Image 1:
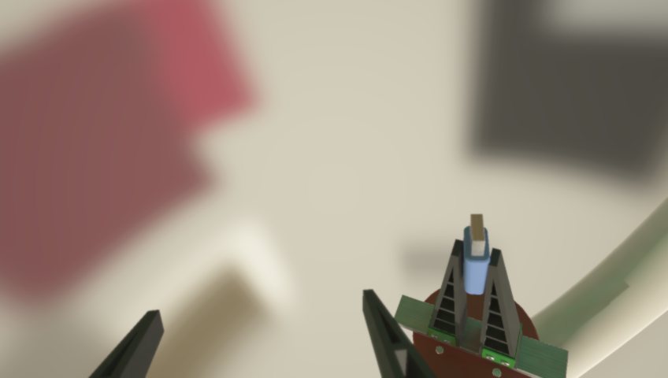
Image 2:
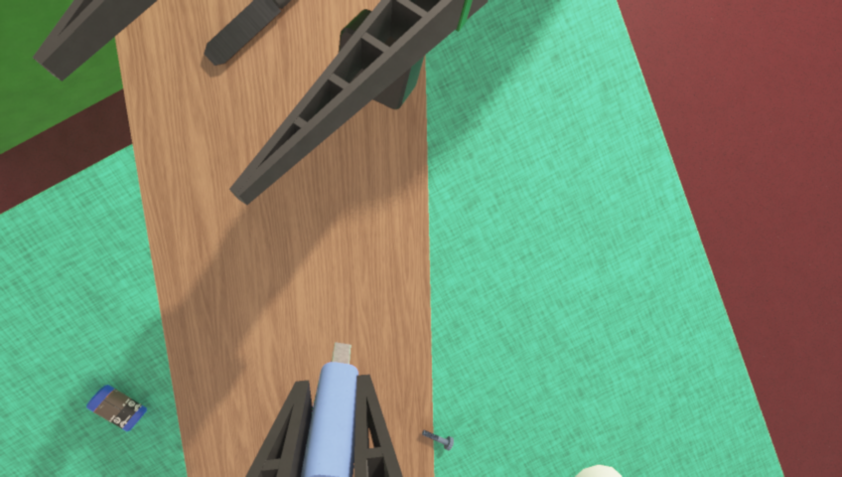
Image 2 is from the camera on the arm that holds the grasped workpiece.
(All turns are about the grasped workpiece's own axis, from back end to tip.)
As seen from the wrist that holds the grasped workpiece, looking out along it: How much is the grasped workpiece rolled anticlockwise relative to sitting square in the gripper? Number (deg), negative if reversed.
-15.8
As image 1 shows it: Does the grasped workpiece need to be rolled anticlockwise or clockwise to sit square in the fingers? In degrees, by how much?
15.8° clockwise
